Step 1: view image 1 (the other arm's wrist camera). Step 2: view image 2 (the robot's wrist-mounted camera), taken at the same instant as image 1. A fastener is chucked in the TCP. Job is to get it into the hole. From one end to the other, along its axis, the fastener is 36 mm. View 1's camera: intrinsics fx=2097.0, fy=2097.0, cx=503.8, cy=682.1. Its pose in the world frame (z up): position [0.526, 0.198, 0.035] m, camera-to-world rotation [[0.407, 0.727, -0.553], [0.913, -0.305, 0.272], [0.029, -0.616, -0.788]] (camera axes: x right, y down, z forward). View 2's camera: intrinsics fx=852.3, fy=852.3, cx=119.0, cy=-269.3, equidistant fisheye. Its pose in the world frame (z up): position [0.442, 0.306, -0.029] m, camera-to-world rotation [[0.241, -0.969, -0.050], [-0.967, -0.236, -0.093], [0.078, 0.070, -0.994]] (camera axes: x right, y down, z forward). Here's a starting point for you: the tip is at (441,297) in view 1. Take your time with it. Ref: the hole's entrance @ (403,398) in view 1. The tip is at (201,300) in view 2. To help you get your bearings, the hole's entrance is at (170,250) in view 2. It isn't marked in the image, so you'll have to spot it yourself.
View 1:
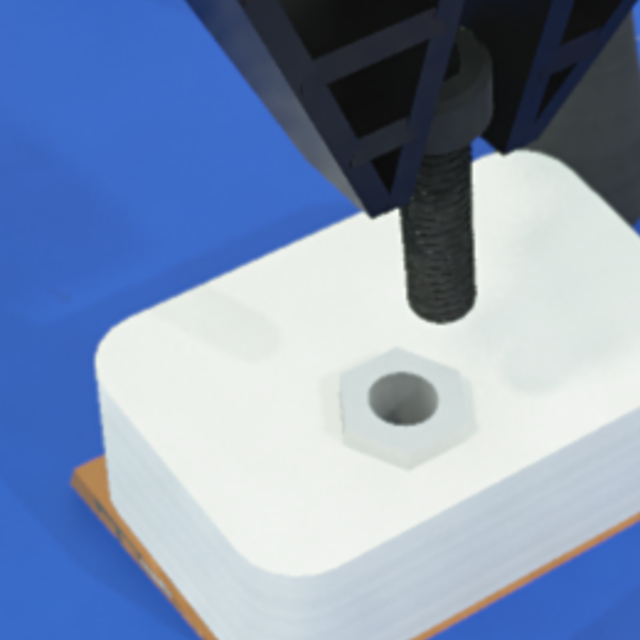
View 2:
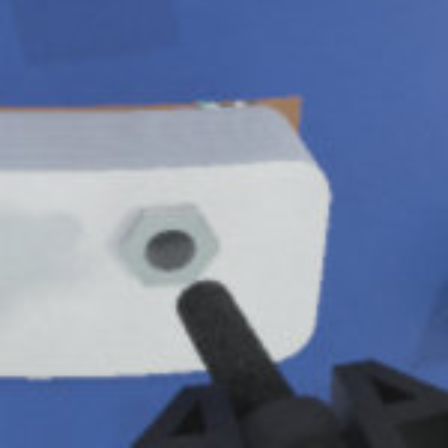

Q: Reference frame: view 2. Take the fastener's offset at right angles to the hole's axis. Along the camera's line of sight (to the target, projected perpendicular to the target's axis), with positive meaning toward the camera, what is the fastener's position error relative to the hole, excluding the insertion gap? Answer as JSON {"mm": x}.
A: {"mm": 6.3}
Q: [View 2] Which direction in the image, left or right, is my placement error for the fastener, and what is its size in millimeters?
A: Right, 2.6 mm
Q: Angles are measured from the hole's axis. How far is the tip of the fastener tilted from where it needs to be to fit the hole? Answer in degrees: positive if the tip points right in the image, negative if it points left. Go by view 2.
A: -7.9°
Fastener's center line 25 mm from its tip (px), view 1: (431,138)
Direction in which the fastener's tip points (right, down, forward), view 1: [0.01, 0.47, 0.88]
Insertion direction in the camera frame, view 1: [-0.09, 0.55, 0.83]
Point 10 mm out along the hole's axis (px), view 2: (178,284)
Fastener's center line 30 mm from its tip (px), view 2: (282,437)
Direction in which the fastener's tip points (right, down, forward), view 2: [-0.22, 0.04, 0.98]
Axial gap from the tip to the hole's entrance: 23.9 mm
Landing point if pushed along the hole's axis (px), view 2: (177,217)
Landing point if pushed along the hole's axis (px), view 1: (429,438)
